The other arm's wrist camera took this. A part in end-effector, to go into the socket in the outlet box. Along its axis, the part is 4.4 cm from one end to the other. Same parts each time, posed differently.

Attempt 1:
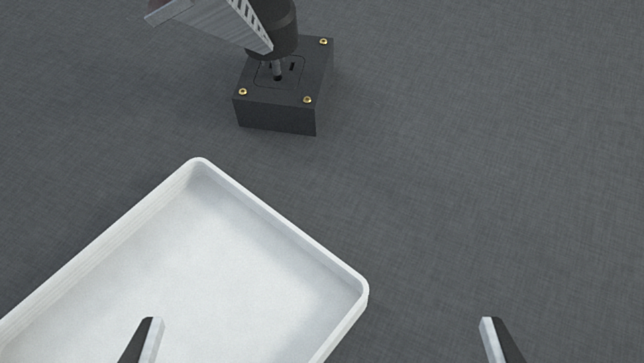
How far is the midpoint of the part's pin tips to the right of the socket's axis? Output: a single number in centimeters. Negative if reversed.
-0.2

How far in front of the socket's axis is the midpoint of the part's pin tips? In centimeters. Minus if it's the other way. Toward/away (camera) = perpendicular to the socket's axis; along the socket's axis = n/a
-0.1

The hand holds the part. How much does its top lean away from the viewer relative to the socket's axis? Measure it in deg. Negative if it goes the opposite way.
-2
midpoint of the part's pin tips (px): [275, 66]
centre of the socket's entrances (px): [279, 70]
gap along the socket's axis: 0.3 cm

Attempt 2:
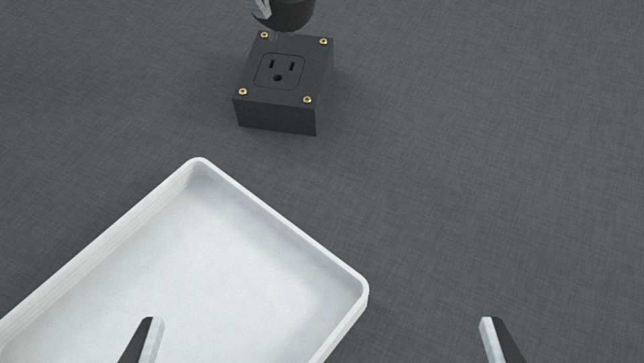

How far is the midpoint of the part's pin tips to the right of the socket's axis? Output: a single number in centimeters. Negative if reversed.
0.2

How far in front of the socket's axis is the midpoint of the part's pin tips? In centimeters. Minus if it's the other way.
0.2

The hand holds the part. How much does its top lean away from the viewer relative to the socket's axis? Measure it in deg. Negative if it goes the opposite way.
-13
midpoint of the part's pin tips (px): [278, 32]
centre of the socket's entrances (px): [279, 70]
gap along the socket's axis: 3.0 cm

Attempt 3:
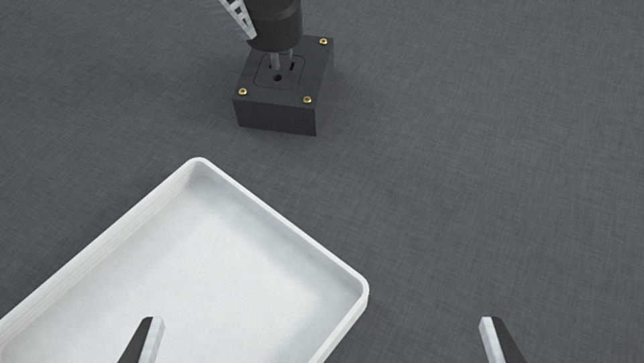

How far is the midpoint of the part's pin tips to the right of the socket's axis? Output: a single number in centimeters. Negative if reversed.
0.0

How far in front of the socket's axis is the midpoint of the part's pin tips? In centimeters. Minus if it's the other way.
0.0

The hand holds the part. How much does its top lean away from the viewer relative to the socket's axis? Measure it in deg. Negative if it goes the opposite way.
0
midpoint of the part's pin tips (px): [278, 60]
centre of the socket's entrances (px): [279, 70]
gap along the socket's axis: 0.8 cm

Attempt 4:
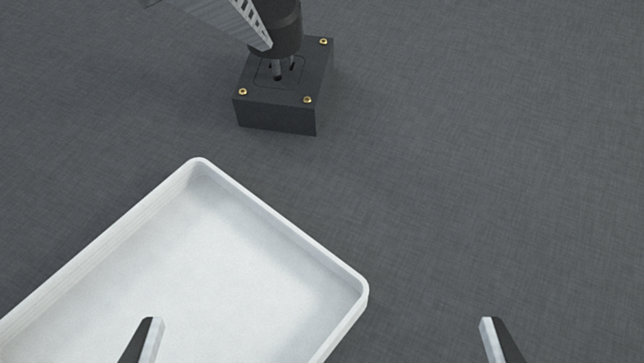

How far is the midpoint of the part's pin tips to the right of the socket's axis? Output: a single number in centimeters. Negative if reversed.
0.0

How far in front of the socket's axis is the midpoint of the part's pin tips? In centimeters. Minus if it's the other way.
0.0

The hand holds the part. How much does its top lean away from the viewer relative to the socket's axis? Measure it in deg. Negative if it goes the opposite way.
0
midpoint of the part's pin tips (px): [279, 66]
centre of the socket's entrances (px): [279, 70]
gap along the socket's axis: 0.3 cm

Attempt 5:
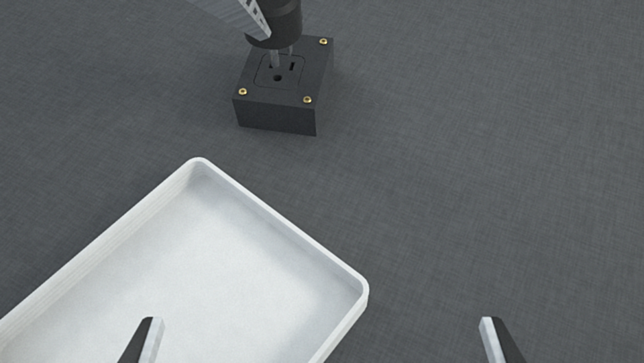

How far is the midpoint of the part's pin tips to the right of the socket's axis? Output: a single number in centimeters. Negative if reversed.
0.0

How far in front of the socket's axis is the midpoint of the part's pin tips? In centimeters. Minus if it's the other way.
0.0

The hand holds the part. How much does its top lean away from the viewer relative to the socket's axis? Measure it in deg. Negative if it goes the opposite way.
0
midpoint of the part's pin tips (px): [277, 58]
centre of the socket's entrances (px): [279, 70]
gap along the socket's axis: 1.0 cm

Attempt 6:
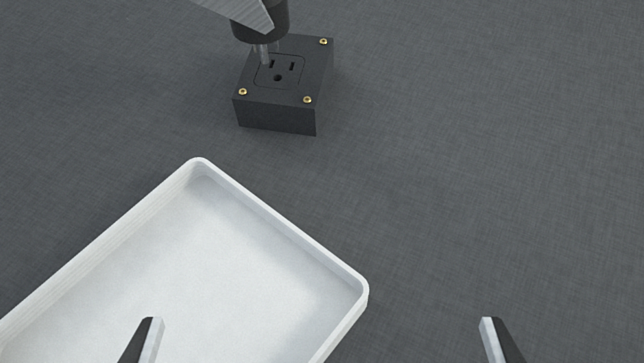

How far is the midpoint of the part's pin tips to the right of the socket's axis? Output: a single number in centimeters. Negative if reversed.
-0.7

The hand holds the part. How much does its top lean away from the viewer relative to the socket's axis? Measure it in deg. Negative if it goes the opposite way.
2
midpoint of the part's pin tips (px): [266, 55]
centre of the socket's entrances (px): [279, 70]
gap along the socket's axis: 1.3 cm

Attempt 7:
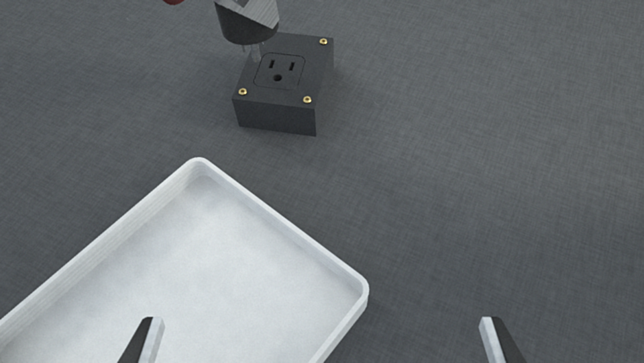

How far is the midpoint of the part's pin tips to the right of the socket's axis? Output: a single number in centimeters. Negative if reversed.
-1.3

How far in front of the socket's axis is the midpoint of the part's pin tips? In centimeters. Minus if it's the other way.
-0.5

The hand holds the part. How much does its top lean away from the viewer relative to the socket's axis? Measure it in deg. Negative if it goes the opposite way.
-1
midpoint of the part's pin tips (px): [255, 53]
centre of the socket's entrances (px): [279, 70]
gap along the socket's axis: 1.2 cm

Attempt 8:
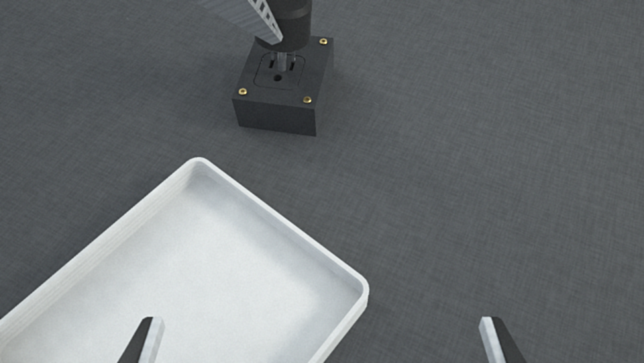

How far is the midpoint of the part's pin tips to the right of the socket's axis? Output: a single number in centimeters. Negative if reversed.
0.2

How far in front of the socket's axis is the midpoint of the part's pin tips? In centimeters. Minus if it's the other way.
-0.2

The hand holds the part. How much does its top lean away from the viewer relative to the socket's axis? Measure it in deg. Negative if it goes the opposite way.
3
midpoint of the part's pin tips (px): [282, 63]
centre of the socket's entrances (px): [279, 70]
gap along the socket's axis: 0.4 cm
